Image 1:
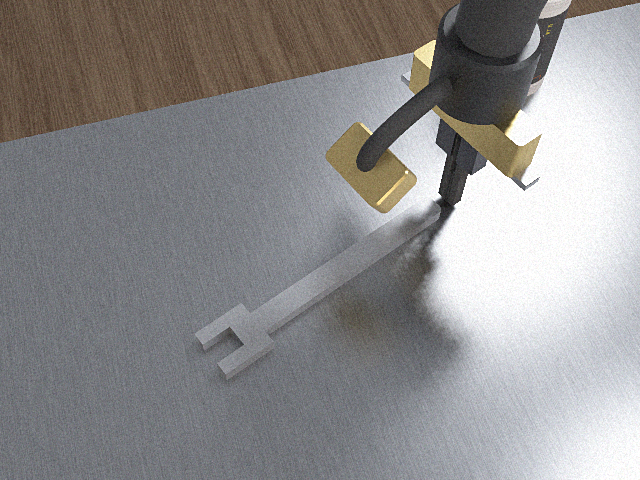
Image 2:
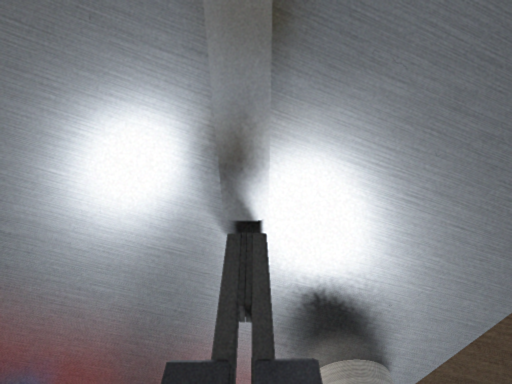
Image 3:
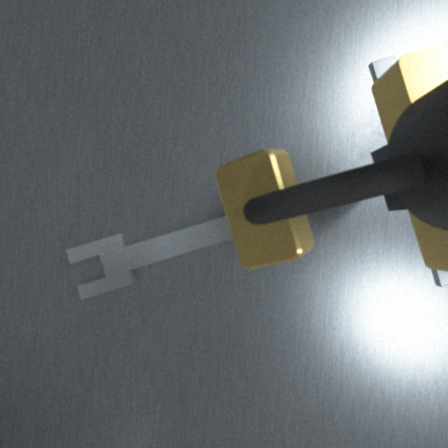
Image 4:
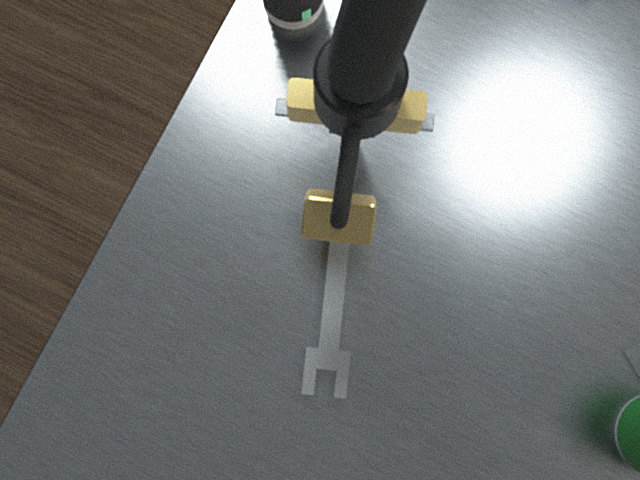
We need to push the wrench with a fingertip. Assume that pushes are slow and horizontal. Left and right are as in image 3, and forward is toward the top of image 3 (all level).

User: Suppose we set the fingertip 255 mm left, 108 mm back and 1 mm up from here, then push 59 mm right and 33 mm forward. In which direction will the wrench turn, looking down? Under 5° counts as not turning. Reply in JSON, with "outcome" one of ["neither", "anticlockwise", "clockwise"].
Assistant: {"outcome": "neither"}
